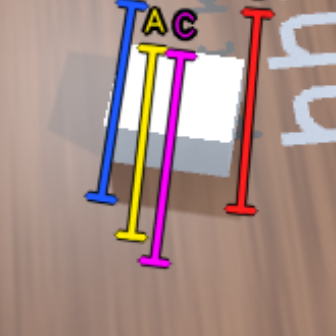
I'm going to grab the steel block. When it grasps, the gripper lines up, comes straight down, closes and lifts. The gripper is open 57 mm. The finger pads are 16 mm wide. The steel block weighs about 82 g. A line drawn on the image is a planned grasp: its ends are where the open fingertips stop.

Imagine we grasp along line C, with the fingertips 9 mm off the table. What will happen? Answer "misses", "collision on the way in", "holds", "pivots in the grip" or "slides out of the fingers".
holds
